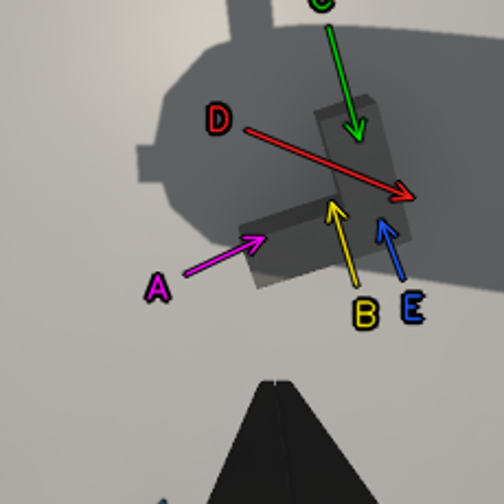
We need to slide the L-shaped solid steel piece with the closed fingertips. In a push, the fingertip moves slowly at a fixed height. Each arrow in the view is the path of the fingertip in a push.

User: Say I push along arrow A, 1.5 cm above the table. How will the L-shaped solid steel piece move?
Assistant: It slides along with almost no turn.
